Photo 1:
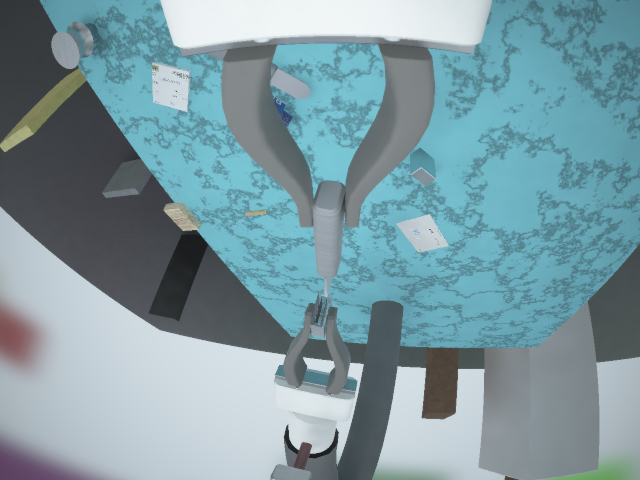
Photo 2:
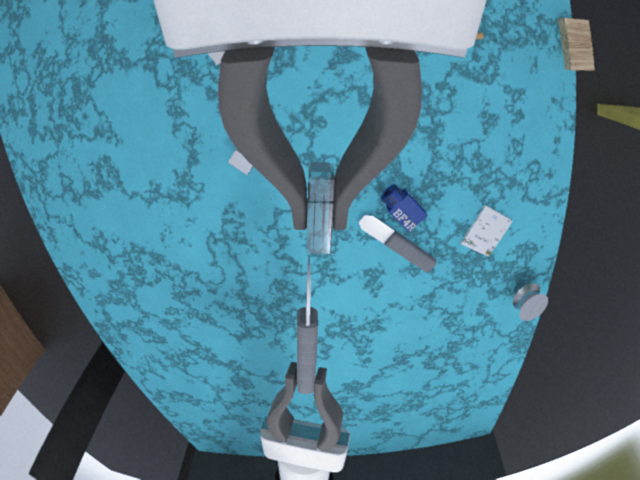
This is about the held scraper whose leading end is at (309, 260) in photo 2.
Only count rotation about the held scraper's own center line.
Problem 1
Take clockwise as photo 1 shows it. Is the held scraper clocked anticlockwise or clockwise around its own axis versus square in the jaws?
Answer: clockwise

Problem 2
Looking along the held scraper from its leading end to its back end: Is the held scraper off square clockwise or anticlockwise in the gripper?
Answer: anticlockwise
